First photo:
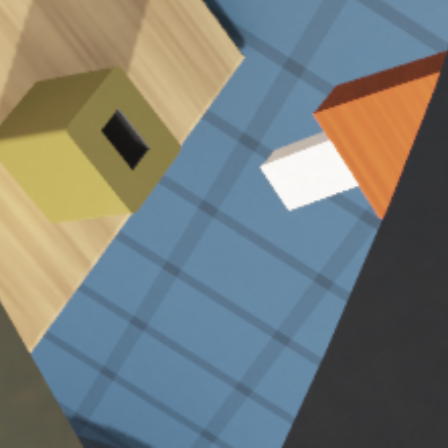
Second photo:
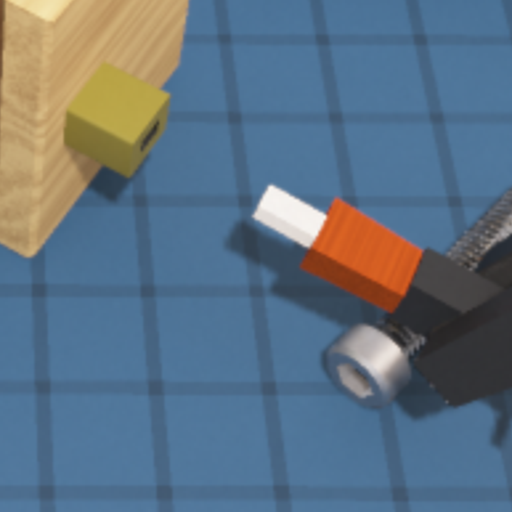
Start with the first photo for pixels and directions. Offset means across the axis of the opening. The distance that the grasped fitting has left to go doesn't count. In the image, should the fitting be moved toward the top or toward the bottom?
Top
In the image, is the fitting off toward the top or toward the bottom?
Bottom
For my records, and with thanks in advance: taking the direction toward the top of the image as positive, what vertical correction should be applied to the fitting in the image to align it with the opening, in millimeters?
+4.6 mm
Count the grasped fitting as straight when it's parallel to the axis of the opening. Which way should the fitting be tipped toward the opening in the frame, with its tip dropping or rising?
rising
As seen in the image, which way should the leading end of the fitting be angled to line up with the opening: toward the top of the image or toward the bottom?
top
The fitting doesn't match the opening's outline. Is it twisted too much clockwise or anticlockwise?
clockwise
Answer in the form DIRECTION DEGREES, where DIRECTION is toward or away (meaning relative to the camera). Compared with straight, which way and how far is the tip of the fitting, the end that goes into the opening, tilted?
toward 4.7
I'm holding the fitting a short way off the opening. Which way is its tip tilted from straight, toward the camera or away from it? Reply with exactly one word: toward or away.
toward
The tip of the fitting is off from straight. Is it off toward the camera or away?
toward
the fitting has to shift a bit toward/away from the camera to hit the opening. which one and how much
away, 0.7 mm
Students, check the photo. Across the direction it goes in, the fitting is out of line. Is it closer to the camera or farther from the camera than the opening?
Closer
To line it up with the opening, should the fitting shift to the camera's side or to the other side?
the other side
